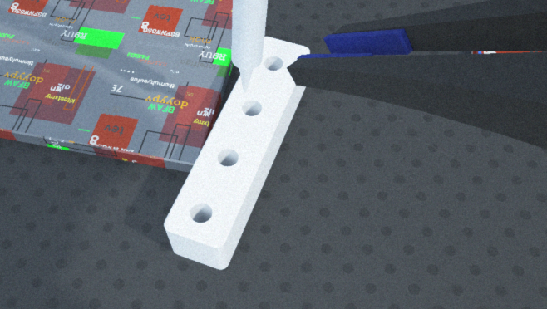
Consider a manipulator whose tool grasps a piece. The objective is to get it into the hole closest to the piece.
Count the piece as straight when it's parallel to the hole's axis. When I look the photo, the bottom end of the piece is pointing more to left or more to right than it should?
left

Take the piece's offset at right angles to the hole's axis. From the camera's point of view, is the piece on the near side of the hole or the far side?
The near side.

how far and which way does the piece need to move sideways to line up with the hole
2.2 mm right

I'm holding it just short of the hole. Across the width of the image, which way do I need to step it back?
To the right.

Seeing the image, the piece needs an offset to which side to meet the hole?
The right
